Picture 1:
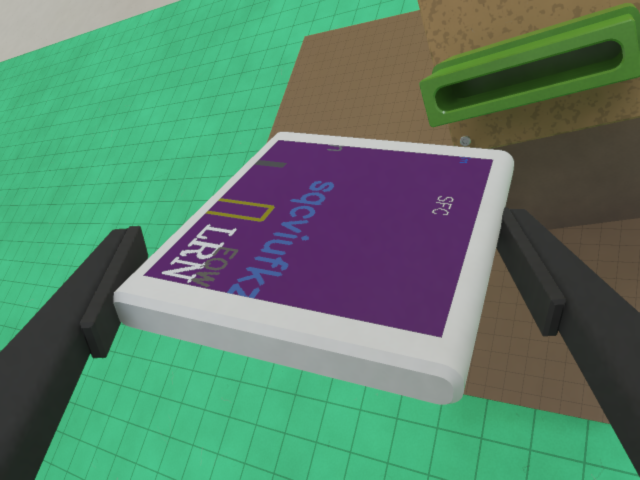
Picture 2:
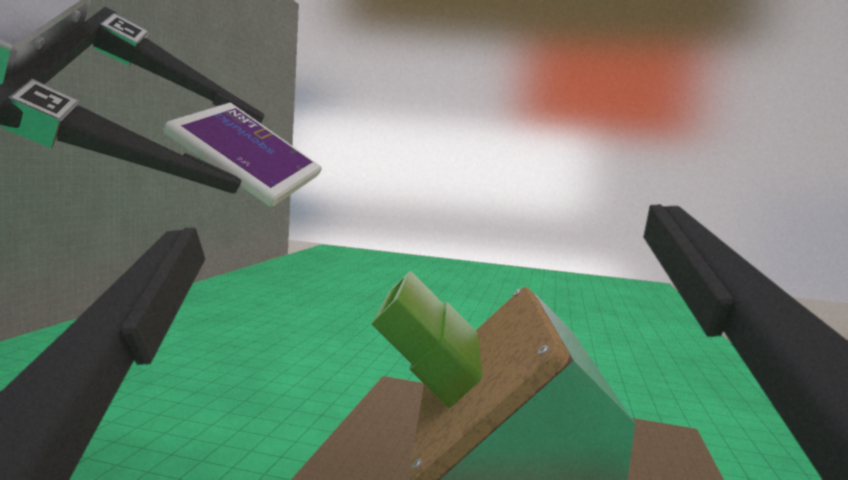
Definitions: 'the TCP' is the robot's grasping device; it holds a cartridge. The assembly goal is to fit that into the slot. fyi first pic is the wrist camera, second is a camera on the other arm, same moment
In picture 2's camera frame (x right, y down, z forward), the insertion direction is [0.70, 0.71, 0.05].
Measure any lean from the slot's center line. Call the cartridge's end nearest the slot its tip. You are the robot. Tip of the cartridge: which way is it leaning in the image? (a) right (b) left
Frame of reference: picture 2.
a

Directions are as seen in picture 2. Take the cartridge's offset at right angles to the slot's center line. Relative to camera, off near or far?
Far

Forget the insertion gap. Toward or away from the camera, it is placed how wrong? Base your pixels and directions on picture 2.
Too far away from the camera

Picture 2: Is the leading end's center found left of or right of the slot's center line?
Right

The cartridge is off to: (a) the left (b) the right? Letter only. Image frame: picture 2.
b

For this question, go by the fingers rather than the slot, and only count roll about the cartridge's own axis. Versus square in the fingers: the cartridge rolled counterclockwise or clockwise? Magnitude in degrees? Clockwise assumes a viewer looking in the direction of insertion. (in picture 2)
3° counterclockwise

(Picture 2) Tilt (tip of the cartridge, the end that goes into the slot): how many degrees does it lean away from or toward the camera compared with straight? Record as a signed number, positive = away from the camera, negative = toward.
-3°

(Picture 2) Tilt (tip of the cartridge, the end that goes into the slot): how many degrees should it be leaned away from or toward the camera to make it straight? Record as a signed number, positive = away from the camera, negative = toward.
3°

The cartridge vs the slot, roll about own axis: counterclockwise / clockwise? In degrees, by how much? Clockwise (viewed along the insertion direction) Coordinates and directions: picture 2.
19° clockwise

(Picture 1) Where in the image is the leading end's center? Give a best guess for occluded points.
(385, 153)

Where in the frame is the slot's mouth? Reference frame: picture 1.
(521, 79)

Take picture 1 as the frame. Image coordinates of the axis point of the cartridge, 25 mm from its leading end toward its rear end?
(345, 217)

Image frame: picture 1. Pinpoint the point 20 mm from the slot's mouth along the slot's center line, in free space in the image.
(511, 91)

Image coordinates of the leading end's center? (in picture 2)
(299, 186)

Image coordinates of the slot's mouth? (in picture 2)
(392, 294)

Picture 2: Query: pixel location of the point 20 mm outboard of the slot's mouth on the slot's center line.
(360, 262)

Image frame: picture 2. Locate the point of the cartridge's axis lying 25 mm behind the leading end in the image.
(255, 155)

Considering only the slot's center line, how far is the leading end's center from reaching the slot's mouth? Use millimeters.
65 mm

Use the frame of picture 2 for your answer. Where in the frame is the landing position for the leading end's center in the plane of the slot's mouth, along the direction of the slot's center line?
(397, 284)

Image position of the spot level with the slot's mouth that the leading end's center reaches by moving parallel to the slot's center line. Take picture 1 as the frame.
(456, 95)
